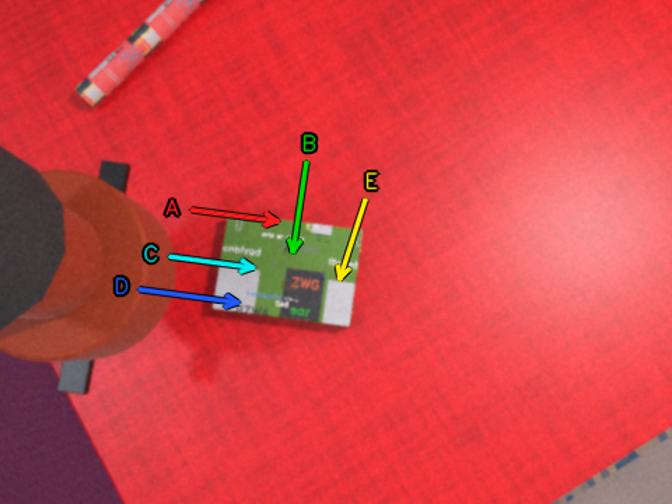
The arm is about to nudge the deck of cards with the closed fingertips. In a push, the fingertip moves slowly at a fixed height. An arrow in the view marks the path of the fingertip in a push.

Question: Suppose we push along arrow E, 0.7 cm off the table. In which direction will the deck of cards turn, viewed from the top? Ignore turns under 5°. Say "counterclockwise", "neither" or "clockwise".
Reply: clockwise
